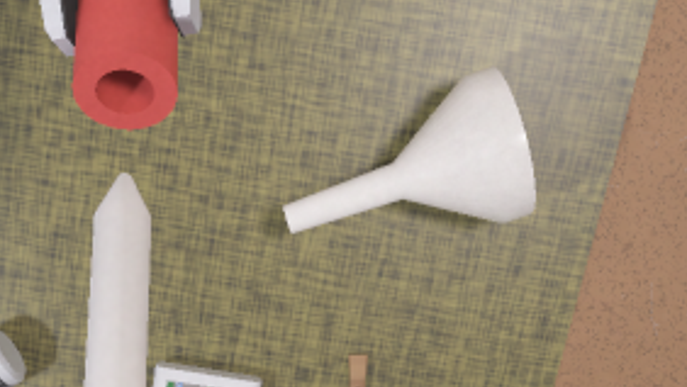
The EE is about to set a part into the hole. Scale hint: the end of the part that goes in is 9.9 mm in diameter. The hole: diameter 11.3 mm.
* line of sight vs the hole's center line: 46 degrees
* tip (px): (124, 177)
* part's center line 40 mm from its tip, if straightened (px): (117, 374)
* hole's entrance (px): (125, 92)
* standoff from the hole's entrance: 24 mm
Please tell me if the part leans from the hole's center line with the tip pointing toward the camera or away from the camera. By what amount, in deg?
toward, 1 degree
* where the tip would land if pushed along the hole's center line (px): (128, 76)
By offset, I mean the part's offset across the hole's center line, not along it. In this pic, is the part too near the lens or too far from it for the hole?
Too near
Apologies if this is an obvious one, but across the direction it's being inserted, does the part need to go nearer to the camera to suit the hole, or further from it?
further
